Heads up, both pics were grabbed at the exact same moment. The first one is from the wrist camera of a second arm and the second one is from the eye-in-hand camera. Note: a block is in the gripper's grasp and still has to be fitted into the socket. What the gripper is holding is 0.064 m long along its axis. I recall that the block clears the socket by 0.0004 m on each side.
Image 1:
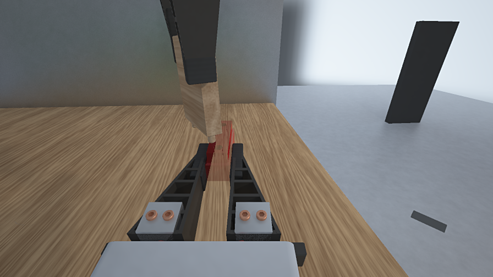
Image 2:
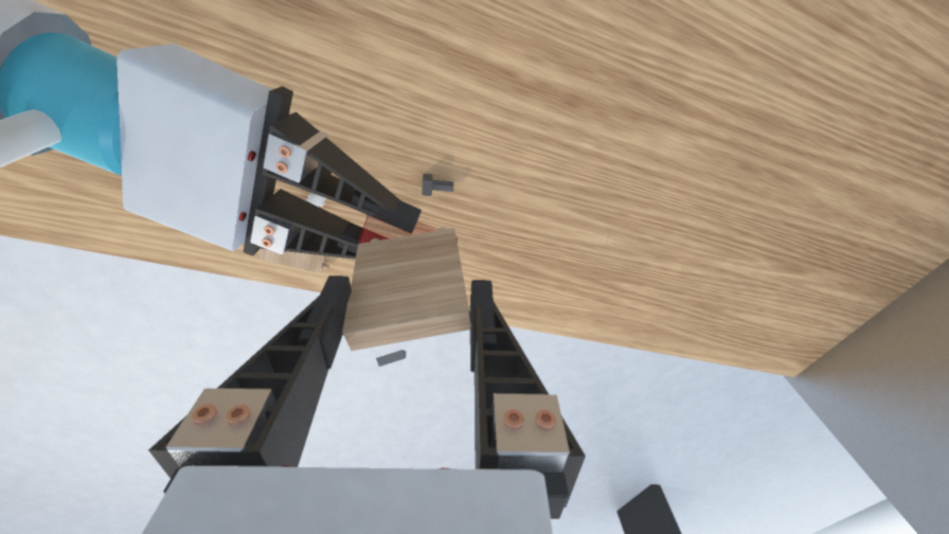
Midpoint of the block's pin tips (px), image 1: (203, 133)
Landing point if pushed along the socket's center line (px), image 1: (203, 136)
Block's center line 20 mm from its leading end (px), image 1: (199, 107)
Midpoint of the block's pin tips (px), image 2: (408, 236)

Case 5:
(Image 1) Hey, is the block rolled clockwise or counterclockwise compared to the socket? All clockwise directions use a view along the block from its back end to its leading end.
Counterclockwise

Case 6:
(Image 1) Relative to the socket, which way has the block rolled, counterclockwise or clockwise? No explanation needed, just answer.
Counterclockwise
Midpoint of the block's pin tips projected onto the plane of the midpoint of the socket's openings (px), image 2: (409, 234)
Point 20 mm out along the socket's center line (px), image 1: (218, 109)
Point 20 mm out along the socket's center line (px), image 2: (400, 278)

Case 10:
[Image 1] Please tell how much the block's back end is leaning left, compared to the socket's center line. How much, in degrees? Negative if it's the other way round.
0
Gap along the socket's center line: 2.3 mm
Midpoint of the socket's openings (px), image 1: (220, 134)
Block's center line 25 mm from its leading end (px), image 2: (409, 266)

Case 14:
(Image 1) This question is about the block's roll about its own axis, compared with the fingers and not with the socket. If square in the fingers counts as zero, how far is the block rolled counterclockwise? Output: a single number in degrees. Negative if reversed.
9

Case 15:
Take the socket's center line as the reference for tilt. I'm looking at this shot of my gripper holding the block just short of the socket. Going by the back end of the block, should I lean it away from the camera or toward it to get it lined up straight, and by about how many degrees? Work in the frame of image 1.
Toward the camera, 7°

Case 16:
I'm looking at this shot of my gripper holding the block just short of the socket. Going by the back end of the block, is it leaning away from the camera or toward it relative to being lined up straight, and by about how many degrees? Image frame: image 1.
Away from the camera, 7°
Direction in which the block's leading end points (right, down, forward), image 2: [-0.13, -0.59, 0.79]
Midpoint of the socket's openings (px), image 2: (406, 254)
